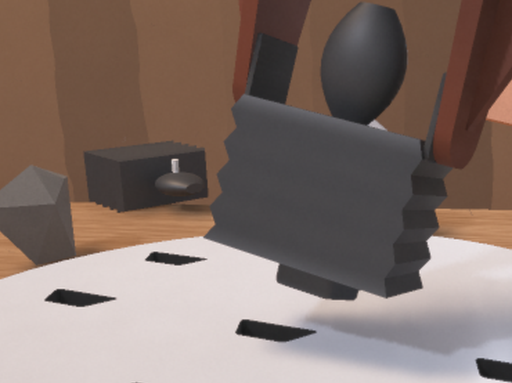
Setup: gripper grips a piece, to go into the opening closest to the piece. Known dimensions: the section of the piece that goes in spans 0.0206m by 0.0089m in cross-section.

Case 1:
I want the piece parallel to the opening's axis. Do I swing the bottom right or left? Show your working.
Bottom at [309, 289]
50 mm back along its center line: [362, 69]
If it were straight, that would be at [299, 61]
The difference has a component of 63.9 px right
At about 4.71 px/mm, that's 63.9 / 4.71 = 13.6 mm
Its back end leans asin(13.6 / 50) = 16° that way, so its bottom points left
So: Right
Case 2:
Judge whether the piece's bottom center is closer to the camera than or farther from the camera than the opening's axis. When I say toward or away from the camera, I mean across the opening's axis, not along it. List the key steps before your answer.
Bottom at [309, 289], opening at [269, 331]
Gap along the axis ≈ 12.4 mm
Pushed straight in, it lands at [311, 340]
Its miss has a component of 11.1 px closer to the camera
Scale that way ≈ 1.59 px/mm
Offset = 11.1 / 1.59 = 7.0 mm
So: Closer
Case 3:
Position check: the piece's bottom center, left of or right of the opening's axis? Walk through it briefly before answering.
Bottom at [309, 289], opening at [269, 331]
Gap along the axis ≈ 12.4 mm
Pushed straight in, it lands at [311, 340]
Its miss has a component of 40.9 px right
Scale that way ≈ 4.32 px/mm
Offset = 40.9 / 4.32 = 9.5 mm
So: Right
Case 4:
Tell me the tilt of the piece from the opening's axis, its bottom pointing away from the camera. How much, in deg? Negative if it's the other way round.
-6
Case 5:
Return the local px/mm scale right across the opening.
4.3
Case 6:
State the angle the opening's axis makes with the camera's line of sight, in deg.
69°
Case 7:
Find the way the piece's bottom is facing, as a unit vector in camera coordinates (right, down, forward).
[-0.25, 0.96, 0.15]
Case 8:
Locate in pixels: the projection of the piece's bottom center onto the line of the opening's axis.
[266, 281]
